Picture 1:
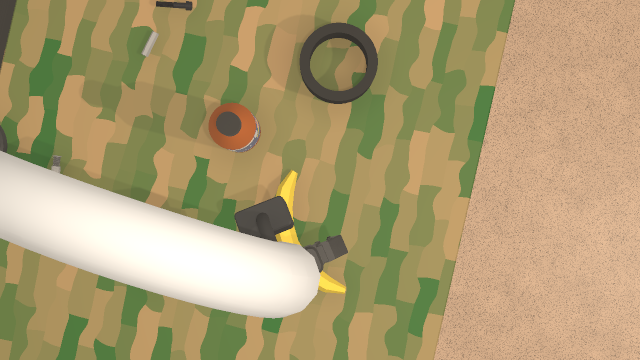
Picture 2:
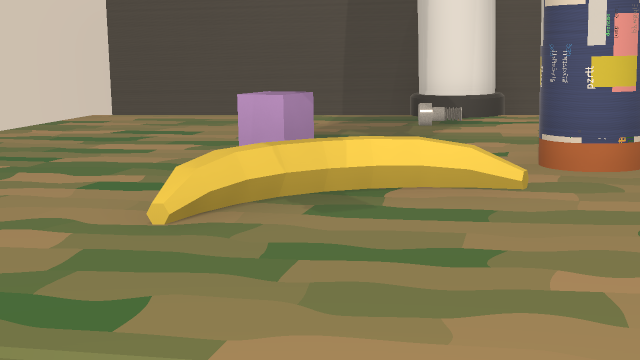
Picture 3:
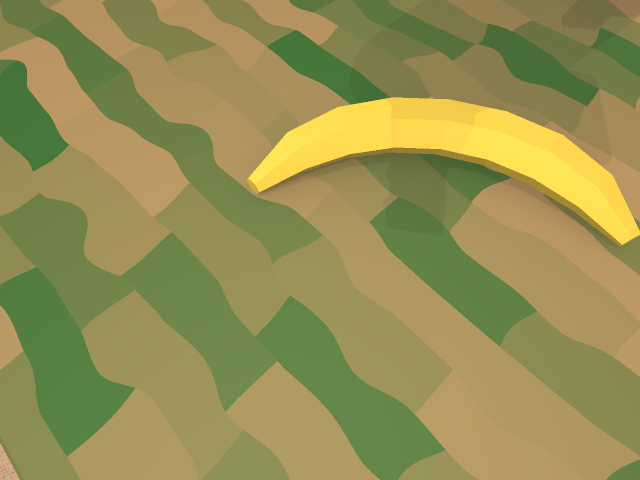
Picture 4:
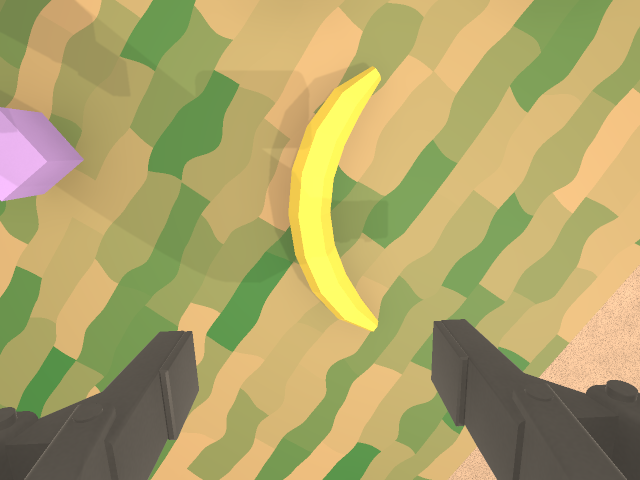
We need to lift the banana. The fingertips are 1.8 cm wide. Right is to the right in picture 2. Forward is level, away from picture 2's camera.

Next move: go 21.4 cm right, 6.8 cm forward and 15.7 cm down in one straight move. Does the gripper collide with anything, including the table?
Yes.
